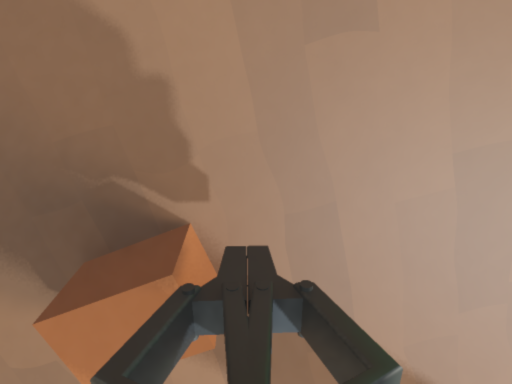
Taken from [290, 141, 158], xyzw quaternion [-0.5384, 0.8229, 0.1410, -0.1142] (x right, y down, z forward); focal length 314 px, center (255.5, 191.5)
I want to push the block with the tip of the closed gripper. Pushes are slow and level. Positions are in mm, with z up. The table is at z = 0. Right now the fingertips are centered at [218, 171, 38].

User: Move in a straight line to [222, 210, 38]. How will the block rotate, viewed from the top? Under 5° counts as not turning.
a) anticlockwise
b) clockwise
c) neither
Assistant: a

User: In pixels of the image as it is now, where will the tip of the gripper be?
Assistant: [165, 284]

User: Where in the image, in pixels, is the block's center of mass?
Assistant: [142, 300]

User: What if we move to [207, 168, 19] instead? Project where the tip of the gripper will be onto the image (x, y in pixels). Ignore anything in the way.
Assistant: [261, 254]

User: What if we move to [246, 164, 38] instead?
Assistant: [236, 202]
